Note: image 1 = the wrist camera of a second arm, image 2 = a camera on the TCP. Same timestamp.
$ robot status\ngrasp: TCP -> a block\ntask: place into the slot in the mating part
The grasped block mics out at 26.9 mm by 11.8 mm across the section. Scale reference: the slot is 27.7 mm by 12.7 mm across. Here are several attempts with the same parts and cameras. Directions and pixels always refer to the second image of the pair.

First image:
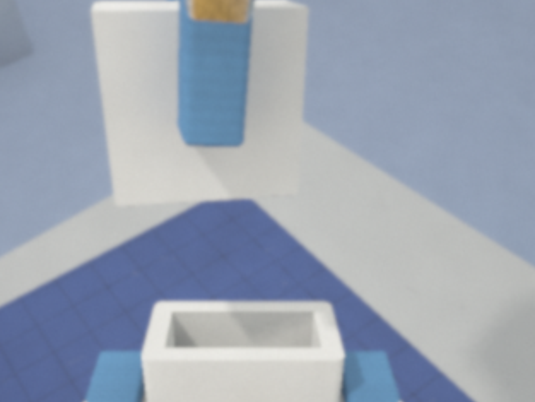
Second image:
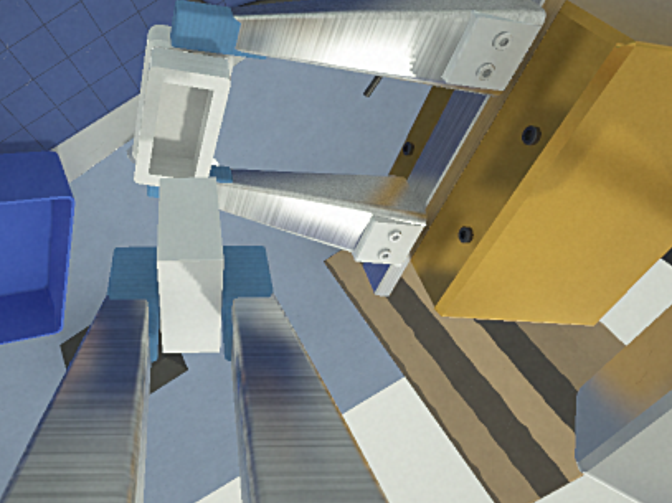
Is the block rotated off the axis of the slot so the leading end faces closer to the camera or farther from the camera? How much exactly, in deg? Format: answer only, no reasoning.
0°
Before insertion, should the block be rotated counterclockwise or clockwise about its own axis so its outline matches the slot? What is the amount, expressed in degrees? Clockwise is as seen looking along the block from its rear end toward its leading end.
Clockwise, 10°
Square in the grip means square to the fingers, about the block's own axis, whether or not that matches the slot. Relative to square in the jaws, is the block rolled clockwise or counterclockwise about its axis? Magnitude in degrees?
0°
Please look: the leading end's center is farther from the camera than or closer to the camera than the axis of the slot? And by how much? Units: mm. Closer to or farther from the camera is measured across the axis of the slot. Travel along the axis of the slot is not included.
Farther, 7 mm
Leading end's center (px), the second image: (188, 225)
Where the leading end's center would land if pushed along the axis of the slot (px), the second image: (189, 155)

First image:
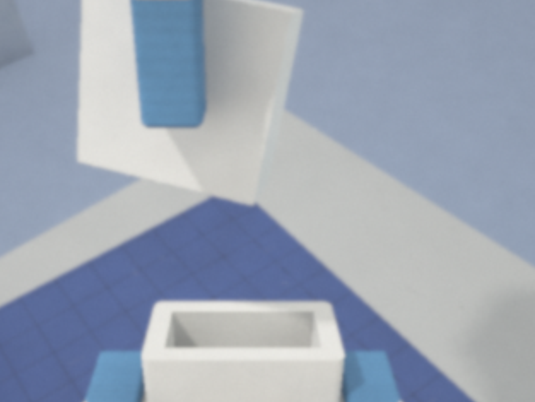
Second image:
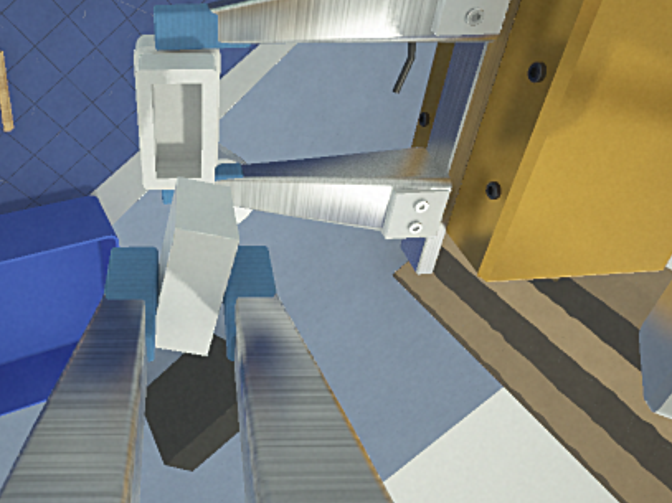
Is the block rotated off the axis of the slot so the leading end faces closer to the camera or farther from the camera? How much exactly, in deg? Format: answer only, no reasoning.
Farther, 10°
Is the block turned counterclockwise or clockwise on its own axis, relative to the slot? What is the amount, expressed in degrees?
Clockwise, 13°
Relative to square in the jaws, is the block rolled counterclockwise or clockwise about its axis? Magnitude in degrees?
Clockwise, 13°
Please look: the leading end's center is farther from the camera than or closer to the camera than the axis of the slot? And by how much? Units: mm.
Farther, 10 mm
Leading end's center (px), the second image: (191, 234)
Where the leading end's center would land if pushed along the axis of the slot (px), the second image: (190, 166)

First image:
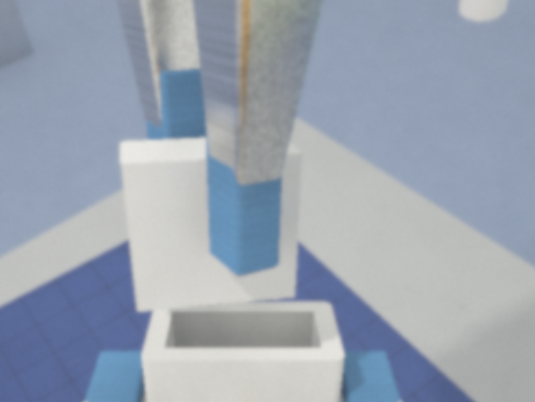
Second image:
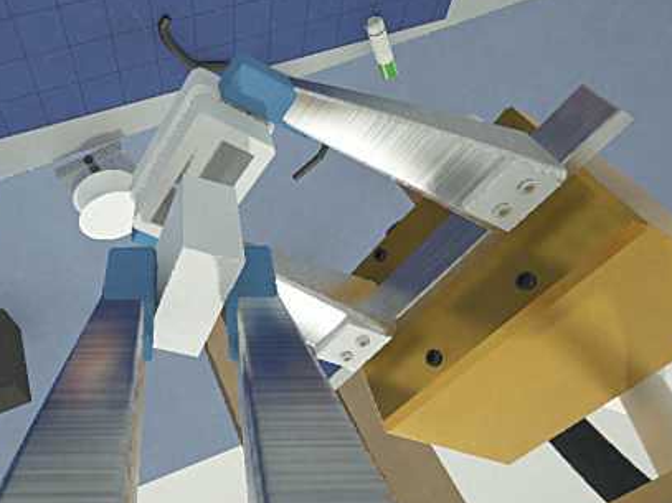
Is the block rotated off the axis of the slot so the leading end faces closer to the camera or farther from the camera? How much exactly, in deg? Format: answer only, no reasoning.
0°
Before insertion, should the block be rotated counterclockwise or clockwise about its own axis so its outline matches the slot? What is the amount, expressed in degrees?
Clockwise, 10°
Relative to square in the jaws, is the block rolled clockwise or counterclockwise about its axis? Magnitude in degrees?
Clockwise, 19°
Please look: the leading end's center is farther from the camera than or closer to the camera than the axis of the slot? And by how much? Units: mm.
Farther, 5 mm
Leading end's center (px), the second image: (189, 227)
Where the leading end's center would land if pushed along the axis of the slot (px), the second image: (189, 206)

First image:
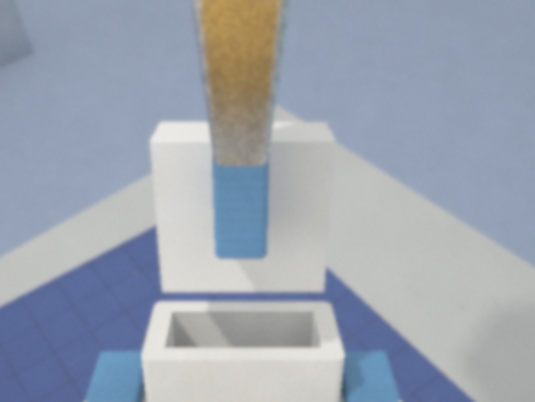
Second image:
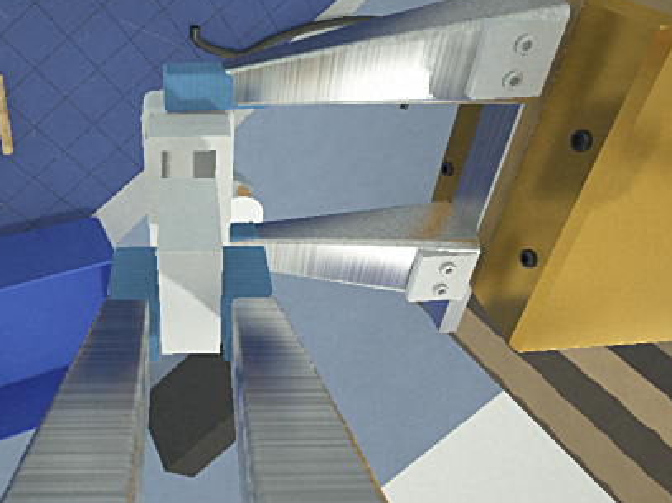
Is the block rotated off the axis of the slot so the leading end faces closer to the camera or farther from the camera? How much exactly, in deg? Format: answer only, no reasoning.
0°
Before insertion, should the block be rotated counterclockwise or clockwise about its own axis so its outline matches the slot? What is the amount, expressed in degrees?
0°
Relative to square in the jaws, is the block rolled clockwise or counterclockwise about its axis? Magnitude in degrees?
0°
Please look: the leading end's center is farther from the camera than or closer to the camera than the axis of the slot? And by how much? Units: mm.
0 mm
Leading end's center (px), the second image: (189, 227)
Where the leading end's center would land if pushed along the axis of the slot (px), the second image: (189, 200)

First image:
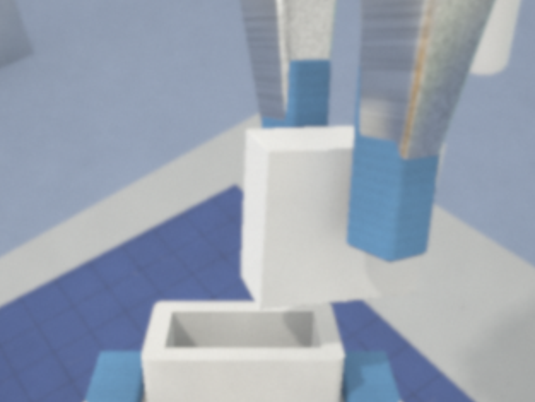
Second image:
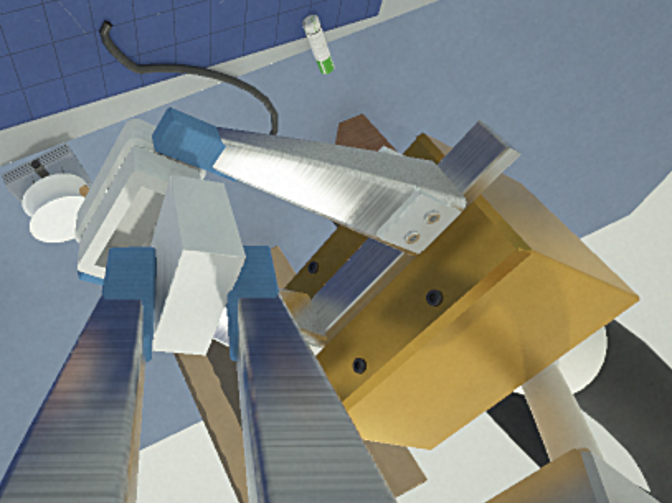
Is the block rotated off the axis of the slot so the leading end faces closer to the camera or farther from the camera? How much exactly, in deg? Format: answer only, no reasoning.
Farther, 2°
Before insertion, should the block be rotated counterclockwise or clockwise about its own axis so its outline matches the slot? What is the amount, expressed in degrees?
Clockwise, 14°
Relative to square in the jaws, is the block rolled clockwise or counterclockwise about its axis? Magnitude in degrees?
Clockwise, 15°
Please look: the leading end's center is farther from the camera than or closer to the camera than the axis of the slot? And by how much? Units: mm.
Closer, 10 mm
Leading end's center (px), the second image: (181, 227)
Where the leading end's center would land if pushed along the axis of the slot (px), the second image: (178, 199)
